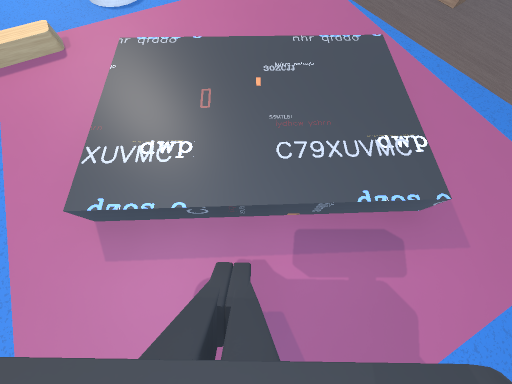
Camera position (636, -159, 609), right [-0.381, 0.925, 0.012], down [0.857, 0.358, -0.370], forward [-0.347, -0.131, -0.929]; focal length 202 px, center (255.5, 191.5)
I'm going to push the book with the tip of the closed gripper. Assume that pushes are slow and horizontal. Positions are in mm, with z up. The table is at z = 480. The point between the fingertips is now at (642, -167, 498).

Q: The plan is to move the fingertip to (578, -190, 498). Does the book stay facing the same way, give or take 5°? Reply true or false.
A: true

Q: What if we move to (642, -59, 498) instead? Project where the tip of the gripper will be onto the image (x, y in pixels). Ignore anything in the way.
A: (460, 381)
